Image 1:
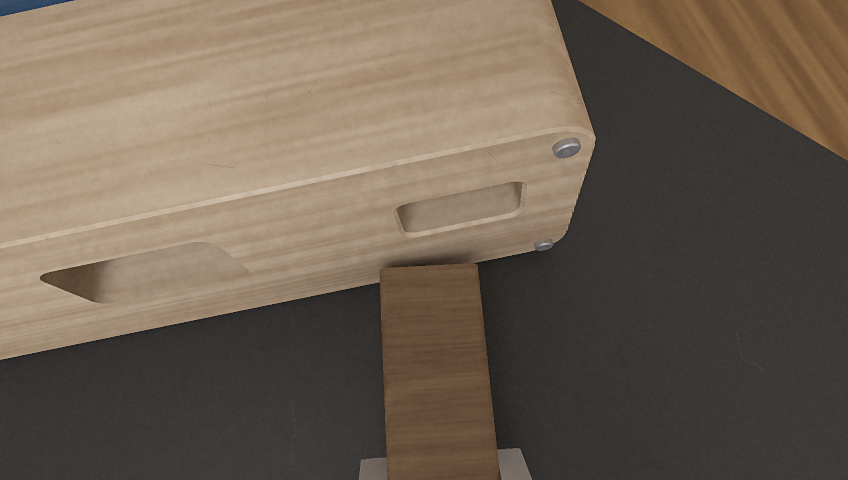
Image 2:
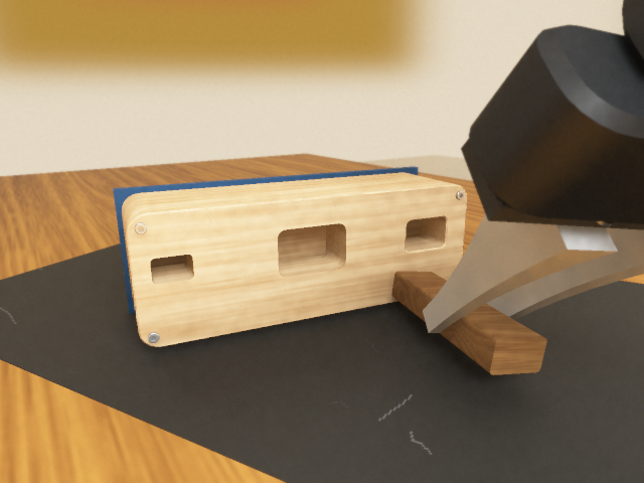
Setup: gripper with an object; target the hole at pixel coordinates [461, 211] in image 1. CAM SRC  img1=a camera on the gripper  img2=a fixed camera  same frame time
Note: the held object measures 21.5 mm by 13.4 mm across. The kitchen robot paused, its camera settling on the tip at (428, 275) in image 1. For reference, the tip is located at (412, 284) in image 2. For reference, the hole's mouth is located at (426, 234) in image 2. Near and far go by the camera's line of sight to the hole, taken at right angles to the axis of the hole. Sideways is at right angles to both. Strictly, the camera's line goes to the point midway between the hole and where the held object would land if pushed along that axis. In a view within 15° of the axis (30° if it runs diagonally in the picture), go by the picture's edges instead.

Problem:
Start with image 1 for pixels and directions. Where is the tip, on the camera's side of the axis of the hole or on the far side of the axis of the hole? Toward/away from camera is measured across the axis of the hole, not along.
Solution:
far side

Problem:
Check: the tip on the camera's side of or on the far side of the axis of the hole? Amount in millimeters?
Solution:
23.5 mm to the far side

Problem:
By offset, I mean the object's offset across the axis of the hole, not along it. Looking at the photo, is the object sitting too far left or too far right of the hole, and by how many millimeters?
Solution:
Too far left, 9.4 mm

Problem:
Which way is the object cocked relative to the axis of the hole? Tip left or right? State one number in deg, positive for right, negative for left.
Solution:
6

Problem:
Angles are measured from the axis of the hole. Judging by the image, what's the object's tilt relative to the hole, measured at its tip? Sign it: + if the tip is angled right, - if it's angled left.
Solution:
6°

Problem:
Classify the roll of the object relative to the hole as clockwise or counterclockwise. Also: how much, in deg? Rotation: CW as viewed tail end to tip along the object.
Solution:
8° clockwise

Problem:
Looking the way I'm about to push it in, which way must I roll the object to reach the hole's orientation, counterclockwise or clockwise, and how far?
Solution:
Counterclockwise, 8°.

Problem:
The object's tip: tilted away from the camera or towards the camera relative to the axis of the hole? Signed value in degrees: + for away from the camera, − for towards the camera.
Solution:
1

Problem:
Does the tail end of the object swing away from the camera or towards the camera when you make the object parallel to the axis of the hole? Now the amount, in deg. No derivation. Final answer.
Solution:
1° away
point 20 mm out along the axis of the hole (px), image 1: (483, 312)
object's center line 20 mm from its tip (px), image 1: (434, 364)
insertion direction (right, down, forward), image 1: [-0.18, -0.92, 0.36]
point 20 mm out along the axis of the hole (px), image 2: (452, 245)
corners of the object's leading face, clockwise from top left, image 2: (395, 270), (434, 271), (429, 297), (391, 297)
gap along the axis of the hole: 3.8 mm
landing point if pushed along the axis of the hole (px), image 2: (408, 281)
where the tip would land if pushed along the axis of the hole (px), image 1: (425, 260)

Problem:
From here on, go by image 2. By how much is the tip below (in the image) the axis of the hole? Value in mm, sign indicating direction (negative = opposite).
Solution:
25.1

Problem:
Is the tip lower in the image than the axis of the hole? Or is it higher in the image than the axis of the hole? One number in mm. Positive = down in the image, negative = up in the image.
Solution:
25.1
